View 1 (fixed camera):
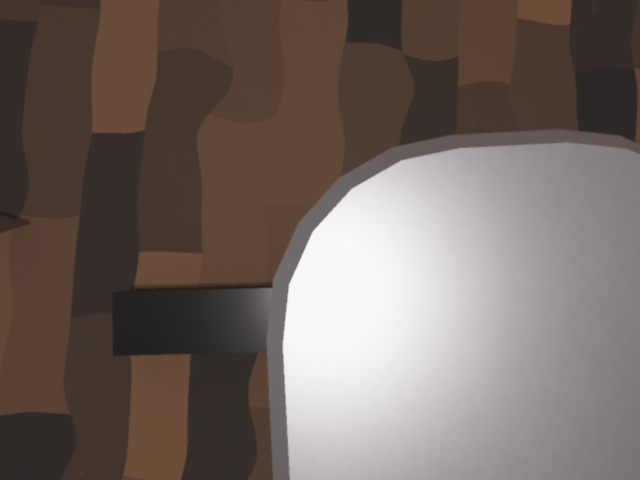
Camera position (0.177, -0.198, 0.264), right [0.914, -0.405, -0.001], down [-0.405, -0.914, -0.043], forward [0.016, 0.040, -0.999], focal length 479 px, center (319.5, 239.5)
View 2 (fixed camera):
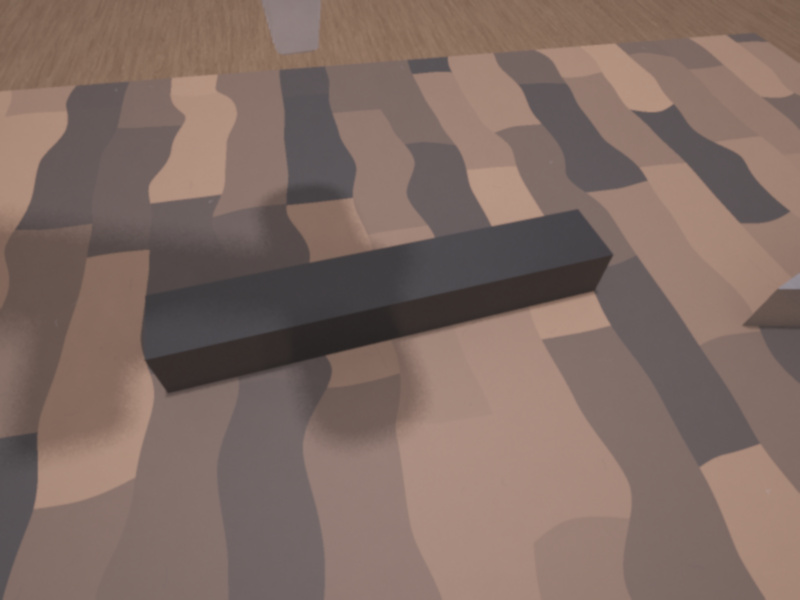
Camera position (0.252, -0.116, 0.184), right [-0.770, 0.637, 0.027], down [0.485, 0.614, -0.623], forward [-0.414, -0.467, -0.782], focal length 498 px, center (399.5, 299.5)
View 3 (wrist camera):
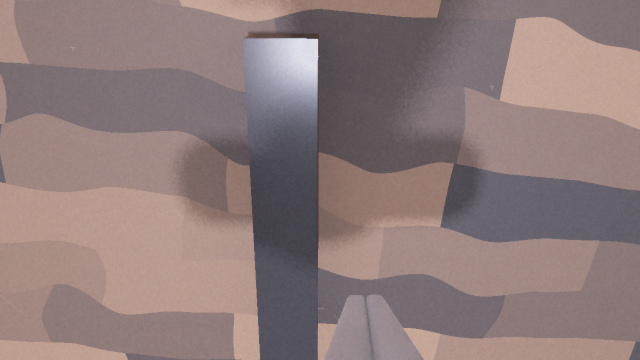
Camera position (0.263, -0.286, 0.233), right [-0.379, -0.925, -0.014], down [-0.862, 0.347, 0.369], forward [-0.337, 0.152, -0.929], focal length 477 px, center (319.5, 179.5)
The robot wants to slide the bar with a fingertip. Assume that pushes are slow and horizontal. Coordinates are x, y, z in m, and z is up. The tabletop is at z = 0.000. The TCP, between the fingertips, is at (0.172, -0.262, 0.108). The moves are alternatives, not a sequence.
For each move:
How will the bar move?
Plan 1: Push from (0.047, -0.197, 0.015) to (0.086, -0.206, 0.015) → It slides along with almost no turn.
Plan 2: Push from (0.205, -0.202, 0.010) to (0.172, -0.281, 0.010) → It slides, and turns clockwise by about 40° (seen from above).
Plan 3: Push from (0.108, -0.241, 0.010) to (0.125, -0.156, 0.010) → It slides, and turns clockwise by about 35° (seen from above).
